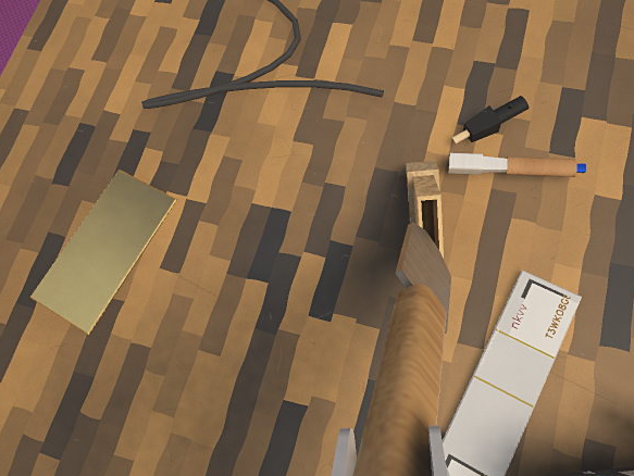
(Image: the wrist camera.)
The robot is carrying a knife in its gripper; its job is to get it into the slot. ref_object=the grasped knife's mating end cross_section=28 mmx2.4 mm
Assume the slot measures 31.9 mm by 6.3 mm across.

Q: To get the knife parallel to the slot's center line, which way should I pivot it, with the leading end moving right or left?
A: Left
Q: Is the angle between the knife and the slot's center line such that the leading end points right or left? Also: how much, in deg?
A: Right, 10.0 degrees
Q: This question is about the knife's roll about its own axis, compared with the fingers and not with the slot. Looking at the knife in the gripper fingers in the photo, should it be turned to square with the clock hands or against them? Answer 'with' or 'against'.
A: with
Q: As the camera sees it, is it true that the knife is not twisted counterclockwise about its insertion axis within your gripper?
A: No
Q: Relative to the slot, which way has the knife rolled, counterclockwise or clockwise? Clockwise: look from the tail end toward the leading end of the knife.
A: Counterclockwise
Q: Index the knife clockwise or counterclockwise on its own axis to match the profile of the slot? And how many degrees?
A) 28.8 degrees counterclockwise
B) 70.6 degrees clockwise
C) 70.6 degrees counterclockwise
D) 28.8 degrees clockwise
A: D
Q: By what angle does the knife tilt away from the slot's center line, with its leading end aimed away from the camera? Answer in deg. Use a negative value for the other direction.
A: -5.9
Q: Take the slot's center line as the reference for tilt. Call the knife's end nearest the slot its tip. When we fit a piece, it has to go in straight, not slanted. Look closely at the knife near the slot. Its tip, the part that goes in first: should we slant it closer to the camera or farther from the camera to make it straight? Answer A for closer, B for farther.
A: B
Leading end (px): (431, 241)
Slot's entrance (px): (431, 237)
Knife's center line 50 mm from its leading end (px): (419, 314)
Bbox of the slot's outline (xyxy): [421, 199, 440, 273]
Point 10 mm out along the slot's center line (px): (432, 246)
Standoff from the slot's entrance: 3.5 mm
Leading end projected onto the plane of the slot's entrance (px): (431, 239)
